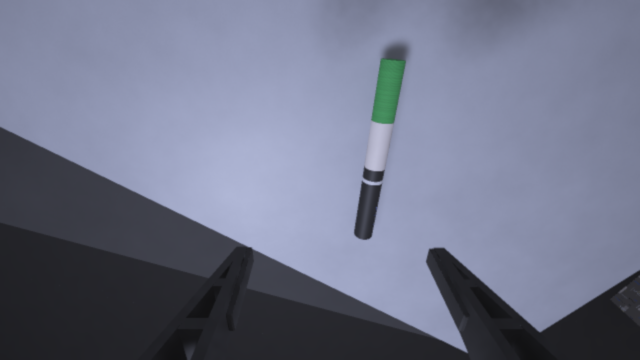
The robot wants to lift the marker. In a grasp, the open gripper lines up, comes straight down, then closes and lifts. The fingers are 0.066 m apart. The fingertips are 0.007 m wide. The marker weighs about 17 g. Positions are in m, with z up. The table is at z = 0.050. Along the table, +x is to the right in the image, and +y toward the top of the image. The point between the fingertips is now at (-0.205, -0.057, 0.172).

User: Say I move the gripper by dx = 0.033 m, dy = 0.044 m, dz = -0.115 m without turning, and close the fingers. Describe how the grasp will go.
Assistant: It's held firmly, and lifts cleanly.

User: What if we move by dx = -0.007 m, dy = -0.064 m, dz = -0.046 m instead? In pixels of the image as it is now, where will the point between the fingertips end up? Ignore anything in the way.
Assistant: (320, 282)

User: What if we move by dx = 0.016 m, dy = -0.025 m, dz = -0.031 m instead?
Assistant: (365, 249)

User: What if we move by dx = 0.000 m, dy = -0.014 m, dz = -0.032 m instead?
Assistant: (334, 231)
